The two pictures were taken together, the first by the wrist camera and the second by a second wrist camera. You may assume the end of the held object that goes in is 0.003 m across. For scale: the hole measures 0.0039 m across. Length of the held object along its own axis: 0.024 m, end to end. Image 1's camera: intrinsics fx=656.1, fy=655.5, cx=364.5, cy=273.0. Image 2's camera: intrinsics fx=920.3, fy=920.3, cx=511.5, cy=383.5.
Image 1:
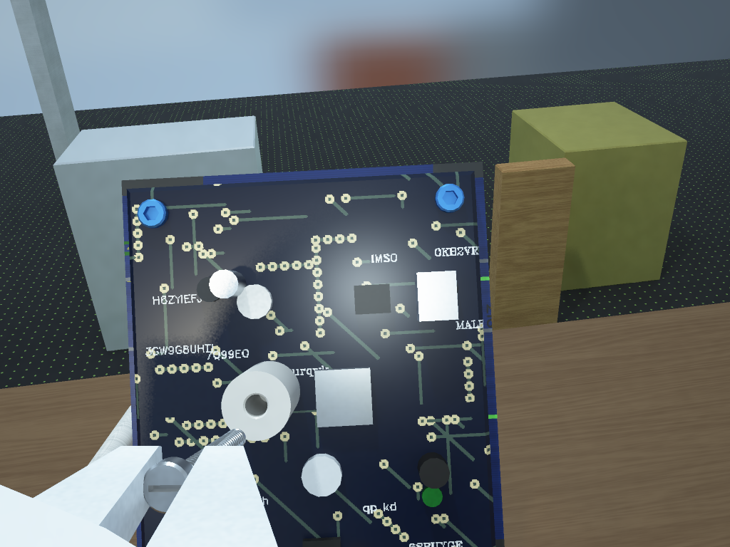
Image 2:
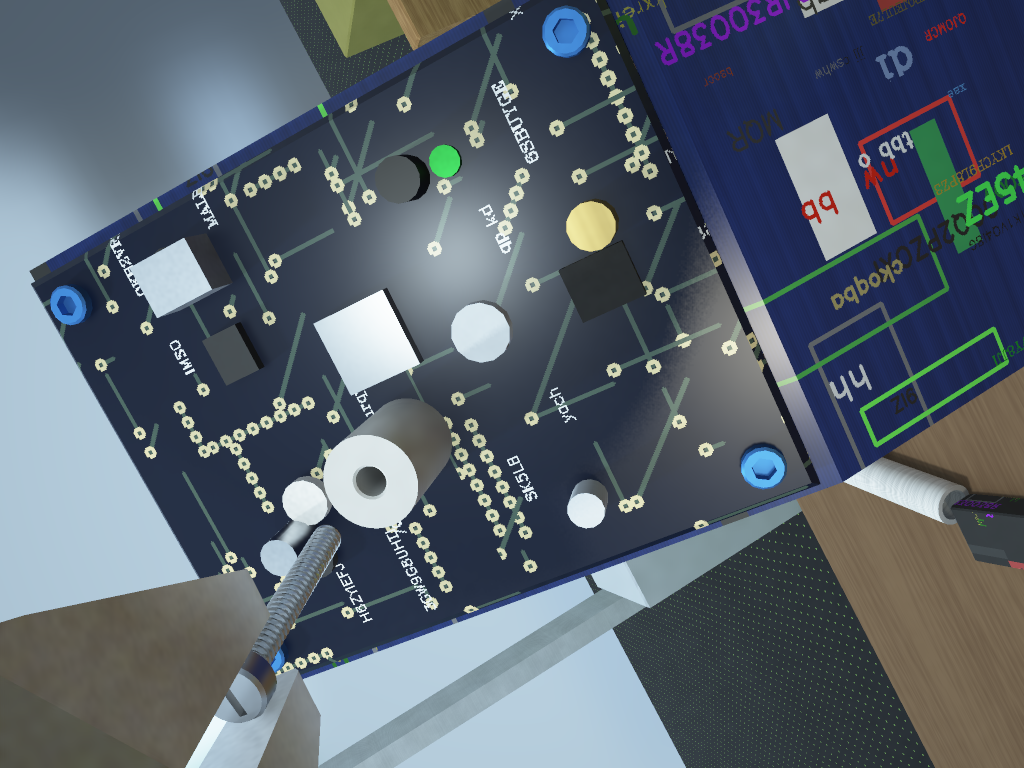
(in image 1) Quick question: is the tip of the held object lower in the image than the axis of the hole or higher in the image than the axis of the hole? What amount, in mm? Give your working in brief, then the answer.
Tip at (236, 438), hole at (256, 405)
Gap along the axis ≈ 17.2 mm
Pushed straight in, it lands at (256, 415)
Its miss has a component of 10.0 px toward the bottom of the picture
Scale that way ≈ 5.84 px/mm
Offset = 10.0 / 5.84 = 1.7 mm
Answer: 1.7 mm lower

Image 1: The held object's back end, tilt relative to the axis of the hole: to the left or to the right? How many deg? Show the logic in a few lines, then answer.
Tip at (236, 438)
20 mm back along its center line: (180, 477)
If it were straight, that would be at (202, 477)
The difference has a component of 22.5 px to the left
At about 8.66 px/mm, that's 22.5 / 8.66 = 2.6 mm
Its back end leans asin(2.6 / 20) = 7° that way, so its tip points to the right
Answer: 7° left

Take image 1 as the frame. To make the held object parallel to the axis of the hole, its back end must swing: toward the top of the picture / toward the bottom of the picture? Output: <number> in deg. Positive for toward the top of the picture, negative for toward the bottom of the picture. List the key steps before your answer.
Tip at (236, 438)
20 mm back along its center line: (180, 477)
If it were straight, that would be at (202, 477)
The difference has a component of 0.6 px toward the bottom of the picture
At about 8.72 px/mm, that's 0.6 / 8.72 = 0.1 mm
Its back end leans asin(0.1 / 20) = 0° that way
Answer: 0
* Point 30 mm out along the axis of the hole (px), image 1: (216, 447)
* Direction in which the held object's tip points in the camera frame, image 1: [0.13, 0.02, 0.99]
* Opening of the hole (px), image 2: (370, 482)
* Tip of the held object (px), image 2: (328, 536)
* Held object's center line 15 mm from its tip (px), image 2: (273, 625)
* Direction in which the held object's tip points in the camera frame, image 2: [0.13, -0.37, 0.92]
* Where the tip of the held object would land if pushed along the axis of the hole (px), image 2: (382, 477)

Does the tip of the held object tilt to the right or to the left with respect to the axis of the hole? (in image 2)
Left

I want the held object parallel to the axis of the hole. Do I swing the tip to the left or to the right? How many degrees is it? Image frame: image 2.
3° right
